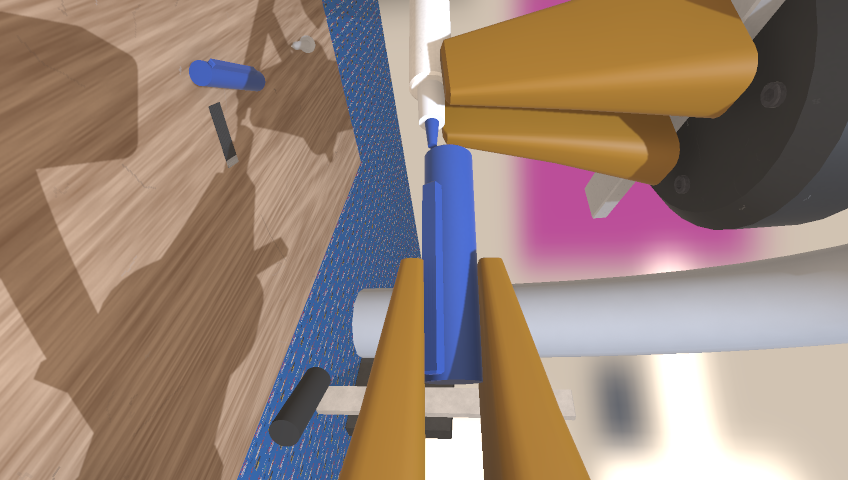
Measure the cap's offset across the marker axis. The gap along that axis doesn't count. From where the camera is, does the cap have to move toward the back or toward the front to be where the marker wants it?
front

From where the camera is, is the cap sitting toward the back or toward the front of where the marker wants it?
back

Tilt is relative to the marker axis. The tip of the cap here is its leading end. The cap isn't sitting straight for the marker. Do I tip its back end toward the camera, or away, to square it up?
Toward

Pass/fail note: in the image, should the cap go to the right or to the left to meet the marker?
To the left

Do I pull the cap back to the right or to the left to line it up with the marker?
left
